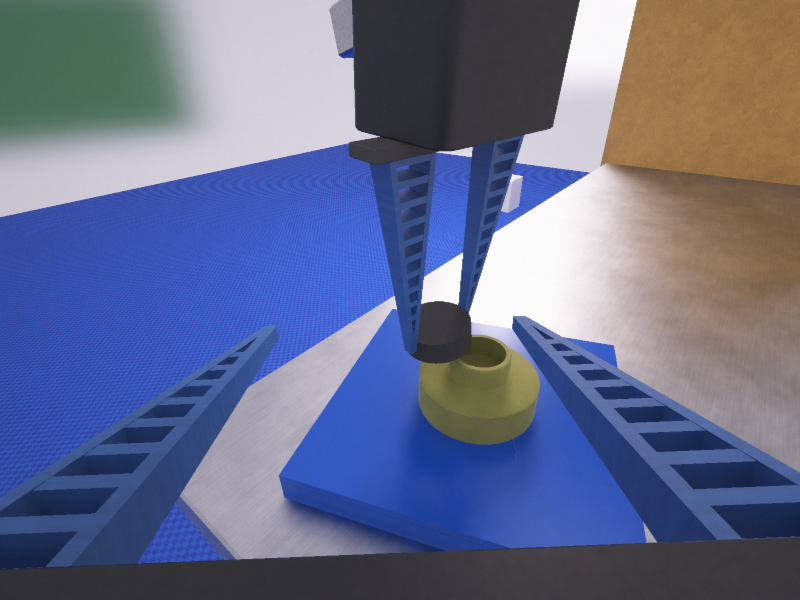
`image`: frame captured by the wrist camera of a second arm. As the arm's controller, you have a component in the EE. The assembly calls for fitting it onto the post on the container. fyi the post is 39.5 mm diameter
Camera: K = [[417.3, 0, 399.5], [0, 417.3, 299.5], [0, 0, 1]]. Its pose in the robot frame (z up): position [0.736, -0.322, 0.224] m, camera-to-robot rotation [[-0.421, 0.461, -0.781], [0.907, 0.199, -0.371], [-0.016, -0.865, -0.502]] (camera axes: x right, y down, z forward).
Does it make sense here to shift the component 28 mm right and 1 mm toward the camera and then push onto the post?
Not yet. Tilt the component's back end 4.7° right and 6.3° away from the camera, pivoting on its lower end. Then make that move, and slide it straight on.
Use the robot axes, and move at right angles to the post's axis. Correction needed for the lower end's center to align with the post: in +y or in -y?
+y
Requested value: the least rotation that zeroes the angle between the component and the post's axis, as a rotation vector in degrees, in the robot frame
[-3, -7, 0]
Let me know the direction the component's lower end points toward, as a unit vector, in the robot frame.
[-0.13, 0.05, -0.99]
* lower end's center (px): [437, 340]
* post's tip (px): [480, 351]
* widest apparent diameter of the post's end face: 60 px
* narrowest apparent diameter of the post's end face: 35 px
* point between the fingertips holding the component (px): [437, 334]
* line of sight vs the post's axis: 53.4°
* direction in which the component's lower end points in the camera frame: [0.11, 0.81, 0.58]
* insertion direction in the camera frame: [0.02, 0.86, 0.50]
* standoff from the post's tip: 5 mm
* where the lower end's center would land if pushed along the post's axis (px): [437, 347]
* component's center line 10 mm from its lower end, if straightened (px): [438, 327]
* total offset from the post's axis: 28 mm
